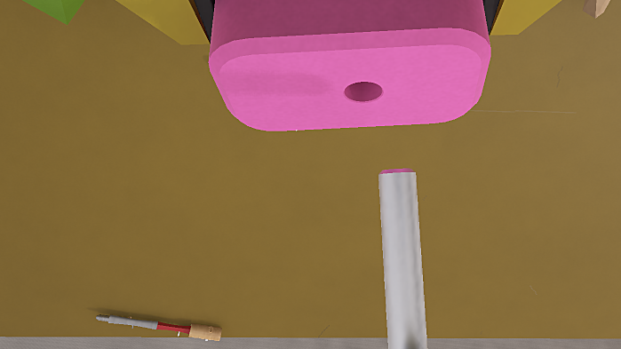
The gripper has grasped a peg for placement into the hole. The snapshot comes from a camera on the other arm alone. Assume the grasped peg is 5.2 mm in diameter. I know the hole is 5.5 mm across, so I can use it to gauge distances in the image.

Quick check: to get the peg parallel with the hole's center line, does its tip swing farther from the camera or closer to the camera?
farther
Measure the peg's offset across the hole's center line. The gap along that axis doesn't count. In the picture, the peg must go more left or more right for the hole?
More left
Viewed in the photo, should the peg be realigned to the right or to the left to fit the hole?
Left
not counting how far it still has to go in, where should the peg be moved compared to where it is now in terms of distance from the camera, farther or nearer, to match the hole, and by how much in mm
nearer, 3 mm
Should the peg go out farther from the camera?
No
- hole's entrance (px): (363, 92)
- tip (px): (396, 169)
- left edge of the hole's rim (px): (344, 93)
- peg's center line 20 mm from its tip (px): (406, 318)
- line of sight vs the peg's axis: 87°
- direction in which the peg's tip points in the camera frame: [-0.05, -0.99, 0.15]
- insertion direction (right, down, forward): [-0.03, -0.87, 0.49]
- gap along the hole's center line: 0.011 m
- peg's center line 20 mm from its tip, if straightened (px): (407, 317)
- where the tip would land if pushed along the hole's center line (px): (392, 101)
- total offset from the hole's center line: 0.005 m
